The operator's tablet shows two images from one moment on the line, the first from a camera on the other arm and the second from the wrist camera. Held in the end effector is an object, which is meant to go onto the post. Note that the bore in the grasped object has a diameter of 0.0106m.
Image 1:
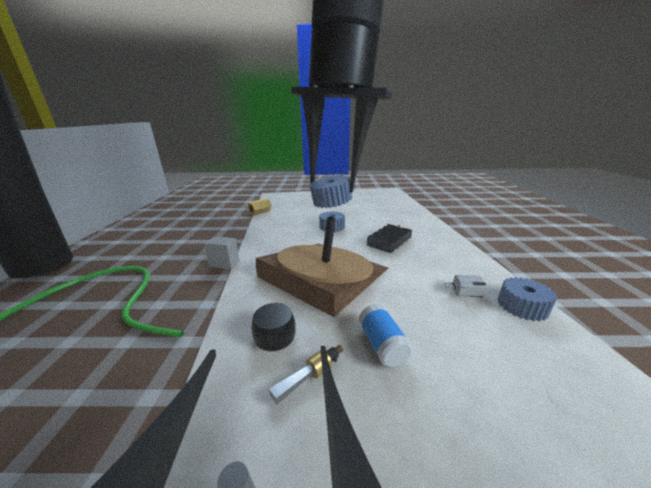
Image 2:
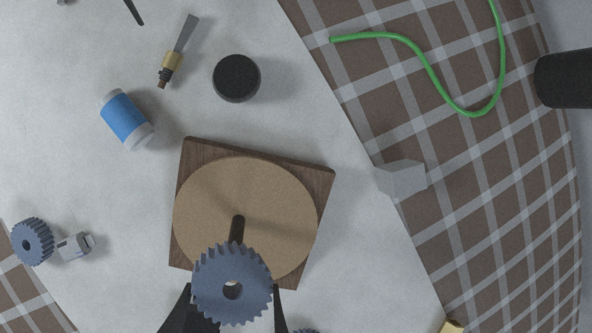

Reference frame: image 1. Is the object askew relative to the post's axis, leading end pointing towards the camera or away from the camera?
away
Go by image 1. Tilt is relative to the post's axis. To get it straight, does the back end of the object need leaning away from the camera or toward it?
Away from the camera
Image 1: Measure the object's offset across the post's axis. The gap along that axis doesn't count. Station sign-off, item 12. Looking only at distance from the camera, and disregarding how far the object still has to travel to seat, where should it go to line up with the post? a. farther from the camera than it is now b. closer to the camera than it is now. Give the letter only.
a
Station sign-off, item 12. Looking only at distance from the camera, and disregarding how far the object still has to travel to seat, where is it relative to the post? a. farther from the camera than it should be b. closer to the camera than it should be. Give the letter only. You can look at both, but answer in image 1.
b
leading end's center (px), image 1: [332, 200]
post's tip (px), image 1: [331, 216]
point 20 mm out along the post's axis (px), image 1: [333, 198]
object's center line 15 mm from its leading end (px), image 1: [330, 186]
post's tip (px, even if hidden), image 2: [232, 260]
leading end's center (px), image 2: [229, 276]
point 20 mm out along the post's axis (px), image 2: [229, 281]
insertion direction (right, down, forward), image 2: [-0.08, -0.34, 0.94]
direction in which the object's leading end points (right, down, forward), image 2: [-0.27, -0.01, 0.96]
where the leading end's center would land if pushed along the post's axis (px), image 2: [232, 258]
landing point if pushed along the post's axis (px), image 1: [330, 216]
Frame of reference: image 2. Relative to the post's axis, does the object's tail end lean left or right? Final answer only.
right
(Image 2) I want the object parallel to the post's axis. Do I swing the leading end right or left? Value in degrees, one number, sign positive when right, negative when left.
6.9
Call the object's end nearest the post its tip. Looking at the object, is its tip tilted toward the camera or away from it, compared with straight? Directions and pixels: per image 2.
away
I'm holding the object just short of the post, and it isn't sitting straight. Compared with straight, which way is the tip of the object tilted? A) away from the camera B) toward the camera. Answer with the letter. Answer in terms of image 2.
A
